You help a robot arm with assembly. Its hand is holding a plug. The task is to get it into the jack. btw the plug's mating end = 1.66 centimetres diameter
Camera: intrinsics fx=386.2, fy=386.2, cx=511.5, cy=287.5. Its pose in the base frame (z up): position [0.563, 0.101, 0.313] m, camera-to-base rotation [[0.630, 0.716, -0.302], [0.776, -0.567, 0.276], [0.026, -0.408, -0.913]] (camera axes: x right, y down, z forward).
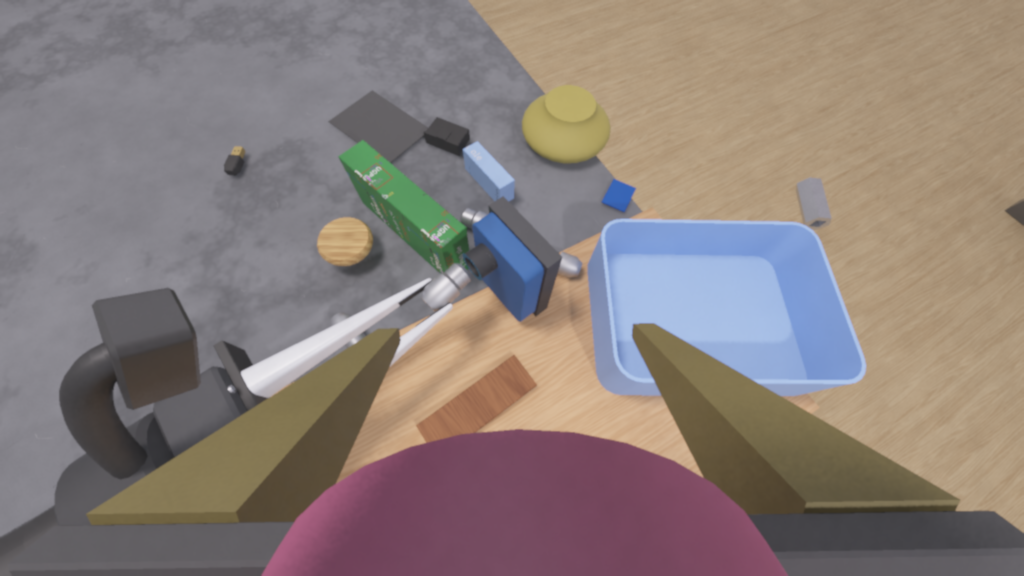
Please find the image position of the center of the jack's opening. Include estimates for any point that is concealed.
(472, 267)

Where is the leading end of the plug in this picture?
(464, 269)

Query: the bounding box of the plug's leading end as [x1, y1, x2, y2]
[458, 263, 470, 276]

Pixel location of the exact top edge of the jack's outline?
(465, 257)

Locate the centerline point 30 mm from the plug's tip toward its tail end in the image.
(432, 299)

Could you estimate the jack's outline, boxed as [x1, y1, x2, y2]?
[464, 257, 479, 276]

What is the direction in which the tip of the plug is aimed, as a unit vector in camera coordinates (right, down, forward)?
[0.69, -0.69, 0.22]

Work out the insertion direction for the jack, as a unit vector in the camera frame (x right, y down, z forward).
[0.78, -0.57, 0.28]

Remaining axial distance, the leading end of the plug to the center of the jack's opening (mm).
6 mm

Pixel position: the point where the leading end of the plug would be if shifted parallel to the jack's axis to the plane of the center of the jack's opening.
(472, 264)

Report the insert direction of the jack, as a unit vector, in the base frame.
[0.00, 1.00, 0.00]

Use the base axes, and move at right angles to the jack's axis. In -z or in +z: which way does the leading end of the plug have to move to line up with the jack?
-z

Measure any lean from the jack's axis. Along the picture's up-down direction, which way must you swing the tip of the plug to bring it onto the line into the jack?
Downward

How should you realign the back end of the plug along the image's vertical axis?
Tilt it up

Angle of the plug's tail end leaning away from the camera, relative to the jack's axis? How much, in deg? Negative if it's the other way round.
2

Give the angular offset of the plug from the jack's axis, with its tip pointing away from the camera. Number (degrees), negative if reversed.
-2

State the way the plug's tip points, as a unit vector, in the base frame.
[-0.12, 0.99, 0.10]

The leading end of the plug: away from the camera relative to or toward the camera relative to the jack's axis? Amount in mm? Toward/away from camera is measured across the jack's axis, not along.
Hard to tell from this view: somewhere between 15 mm toward and 1 mm toward. I'd look again from closer, or from another side.

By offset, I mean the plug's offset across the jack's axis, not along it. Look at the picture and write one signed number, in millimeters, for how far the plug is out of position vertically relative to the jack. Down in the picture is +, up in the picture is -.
-1 mm

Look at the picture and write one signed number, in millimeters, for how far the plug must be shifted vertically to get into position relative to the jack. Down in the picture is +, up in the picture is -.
+1 mm
